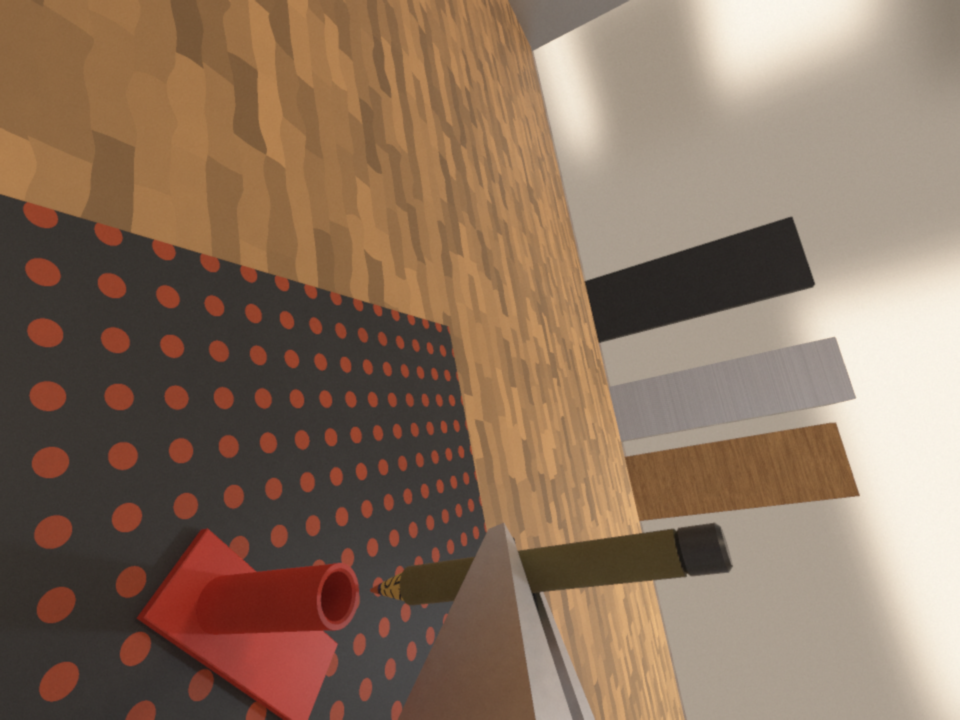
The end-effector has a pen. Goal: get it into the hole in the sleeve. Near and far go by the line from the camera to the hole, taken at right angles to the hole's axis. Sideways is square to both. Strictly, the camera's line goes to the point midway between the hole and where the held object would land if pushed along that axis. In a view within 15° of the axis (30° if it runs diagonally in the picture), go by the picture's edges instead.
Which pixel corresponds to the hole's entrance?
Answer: (339, 595)
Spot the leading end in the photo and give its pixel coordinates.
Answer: (371, 590)
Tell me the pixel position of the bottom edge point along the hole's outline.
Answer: (337, 621)
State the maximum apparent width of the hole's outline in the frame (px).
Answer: 51 px
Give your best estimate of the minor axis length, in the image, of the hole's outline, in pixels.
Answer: 31 px
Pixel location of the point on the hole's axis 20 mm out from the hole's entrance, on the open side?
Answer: (399, 591)
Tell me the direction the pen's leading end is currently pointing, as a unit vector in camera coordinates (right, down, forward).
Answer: [-0.87, 0.28, 0.40]
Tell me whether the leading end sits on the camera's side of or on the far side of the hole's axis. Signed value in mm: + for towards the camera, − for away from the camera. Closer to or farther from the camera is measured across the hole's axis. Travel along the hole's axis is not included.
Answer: -12
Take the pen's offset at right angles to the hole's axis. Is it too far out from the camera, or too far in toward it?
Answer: Too far out from the camera, 12 mm.
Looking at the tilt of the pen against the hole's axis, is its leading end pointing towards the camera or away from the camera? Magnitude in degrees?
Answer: Away, 1.4 degrees
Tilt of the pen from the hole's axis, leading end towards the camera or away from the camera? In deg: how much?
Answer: Away, 1.4 degrees
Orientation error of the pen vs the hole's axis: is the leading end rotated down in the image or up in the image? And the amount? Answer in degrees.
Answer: Down, 1.9 degrees
